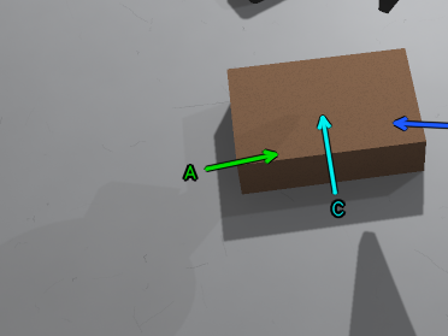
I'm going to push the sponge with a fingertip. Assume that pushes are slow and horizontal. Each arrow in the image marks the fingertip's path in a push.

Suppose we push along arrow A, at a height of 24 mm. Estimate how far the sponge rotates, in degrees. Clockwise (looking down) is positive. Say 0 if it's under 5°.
-10
